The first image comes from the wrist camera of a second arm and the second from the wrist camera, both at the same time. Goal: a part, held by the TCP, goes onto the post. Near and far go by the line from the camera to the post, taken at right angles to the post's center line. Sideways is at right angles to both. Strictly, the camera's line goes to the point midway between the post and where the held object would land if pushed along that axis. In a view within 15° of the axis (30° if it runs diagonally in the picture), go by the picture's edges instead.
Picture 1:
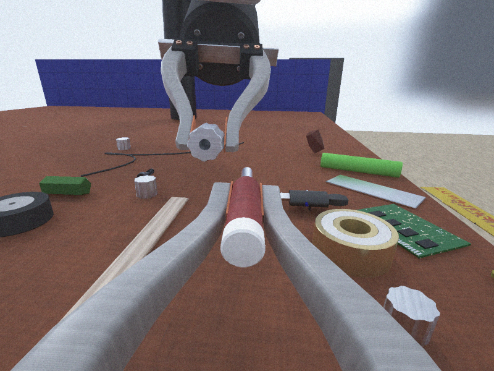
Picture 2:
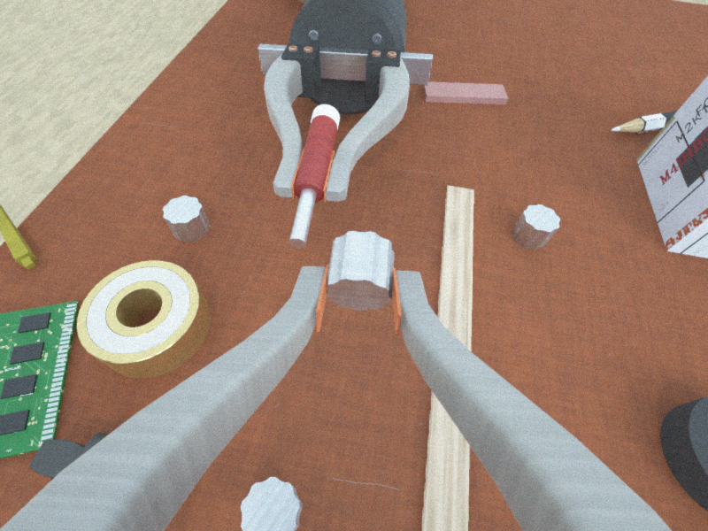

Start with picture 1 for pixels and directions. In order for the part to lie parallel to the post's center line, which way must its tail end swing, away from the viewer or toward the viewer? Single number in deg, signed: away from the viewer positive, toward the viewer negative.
0.0
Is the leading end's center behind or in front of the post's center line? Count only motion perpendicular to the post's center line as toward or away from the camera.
In front
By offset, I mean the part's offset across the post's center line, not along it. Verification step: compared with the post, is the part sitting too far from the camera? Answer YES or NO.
NO
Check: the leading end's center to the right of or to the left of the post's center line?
Left
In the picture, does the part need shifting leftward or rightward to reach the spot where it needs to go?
It needs shifting rightward.
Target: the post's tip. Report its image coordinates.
[247, 172]
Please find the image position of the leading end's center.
[204, 144]
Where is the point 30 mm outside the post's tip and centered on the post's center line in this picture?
[247, 158]
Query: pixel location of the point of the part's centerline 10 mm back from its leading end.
[207, 141]
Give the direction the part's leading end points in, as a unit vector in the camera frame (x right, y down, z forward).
[-0.03, 0.35, -0.94]
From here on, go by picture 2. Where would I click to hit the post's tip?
[297, 243]
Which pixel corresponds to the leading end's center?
[363, 249]
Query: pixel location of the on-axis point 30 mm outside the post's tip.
[278, 325]
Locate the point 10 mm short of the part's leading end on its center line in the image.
[359, 277]
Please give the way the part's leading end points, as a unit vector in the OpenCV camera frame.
[0.11, -0.84, 0.52]
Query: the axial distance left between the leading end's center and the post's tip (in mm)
7.8 mm
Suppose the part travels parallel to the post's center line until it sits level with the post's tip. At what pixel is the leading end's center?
[365, 228]
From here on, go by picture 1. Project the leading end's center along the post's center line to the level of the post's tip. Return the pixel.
[202, 147]
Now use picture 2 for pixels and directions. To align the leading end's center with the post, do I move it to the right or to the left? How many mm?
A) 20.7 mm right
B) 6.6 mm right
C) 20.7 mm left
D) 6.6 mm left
C
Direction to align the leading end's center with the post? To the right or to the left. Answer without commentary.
Left
